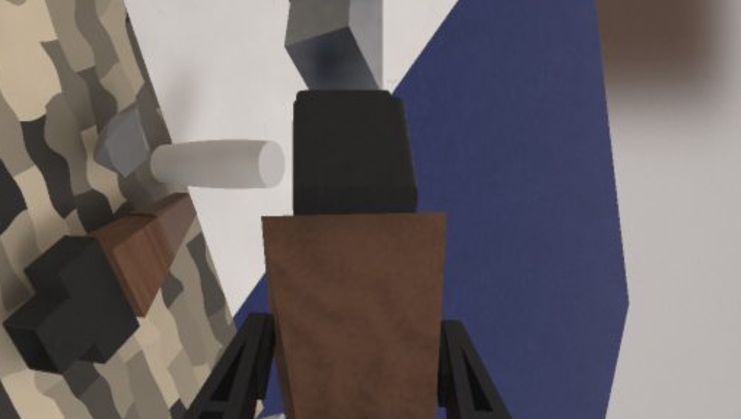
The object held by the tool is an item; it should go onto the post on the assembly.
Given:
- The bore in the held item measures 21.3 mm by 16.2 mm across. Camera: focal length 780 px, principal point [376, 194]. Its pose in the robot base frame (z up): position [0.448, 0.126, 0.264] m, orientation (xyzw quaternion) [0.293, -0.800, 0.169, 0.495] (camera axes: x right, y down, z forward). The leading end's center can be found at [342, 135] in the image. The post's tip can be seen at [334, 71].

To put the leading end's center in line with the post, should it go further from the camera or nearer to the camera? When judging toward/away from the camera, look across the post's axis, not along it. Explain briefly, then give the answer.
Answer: Leading end at [342, 135], post at [334, 71]
Gap along the axis ≈ 12.5 mm
Pushed straight on, it lands at [344, 97]
Its miss has a component of 24.8 px further from the camera
Scale that way ≈ 3.56 px/mm
Offset = 24.8 / 3.56 = 7.0 mm
Answer: nearer
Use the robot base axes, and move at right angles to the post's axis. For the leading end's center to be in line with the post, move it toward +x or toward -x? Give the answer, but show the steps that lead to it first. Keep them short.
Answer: Move to the right ≈ -2.5 mm, along [-0.41, -0.29, 0.86]
Move further from the camera ≈ -7.0 mm, along [-0.91, 0.13, -0.39]
x: -2.5 × -0.41 + -7.0 × -0.91 = 7.4 mm
Answer: +x
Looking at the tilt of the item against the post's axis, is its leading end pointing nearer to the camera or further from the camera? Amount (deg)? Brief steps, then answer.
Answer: If it were straight, the item would be seen about 43° from end-on
It's seen about 39° from end-on
Its tail end leans 43 - 39 = 4° nearer to the camera, so its leading end points further from the camera
Answer: further, 4°
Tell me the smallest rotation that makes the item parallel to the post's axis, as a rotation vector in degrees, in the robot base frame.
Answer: [-5, -1, 2]
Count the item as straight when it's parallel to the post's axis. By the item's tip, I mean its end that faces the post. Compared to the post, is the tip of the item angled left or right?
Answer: Left.
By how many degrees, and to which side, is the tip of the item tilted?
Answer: 4° to the left
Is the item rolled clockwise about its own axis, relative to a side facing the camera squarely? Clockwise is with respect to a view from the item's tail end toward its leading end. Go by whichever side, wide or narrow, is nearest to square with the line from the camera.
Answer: yes
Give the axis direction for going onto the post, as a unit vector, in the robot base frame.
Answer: [0.00, -0.95, -0.32]
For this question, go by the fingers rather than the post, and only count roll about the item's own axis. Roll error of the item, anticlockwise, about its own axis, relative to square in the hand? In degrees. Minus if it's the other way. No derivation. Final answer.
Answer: 0
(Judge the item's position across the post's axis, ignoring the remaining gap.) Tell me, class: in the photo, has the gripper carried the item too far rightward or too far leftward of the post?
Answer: It has carried it too far rightward.
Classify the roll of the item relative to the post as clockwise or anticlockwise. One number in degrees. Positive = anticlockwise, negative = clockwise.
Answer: -23
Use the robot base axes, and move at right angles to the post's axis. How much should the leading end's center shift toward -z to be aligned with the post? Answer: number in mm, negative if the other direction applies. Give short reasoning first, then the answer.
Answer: Move to the right ≈ -2.5 mm, along [-0.41, -0.29, 0.86]
Move further from the camera ≈ -7.0 mm, along [-0.91, 0.13, -0.39]
z: -2.5 × 0.86 + -7.0 × -0.39 = 0.6 mm
Answer: -0.6
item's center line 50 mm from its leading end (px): [355, 328]
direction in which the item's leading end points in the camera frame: [-0.07, -0.69, 0.72]
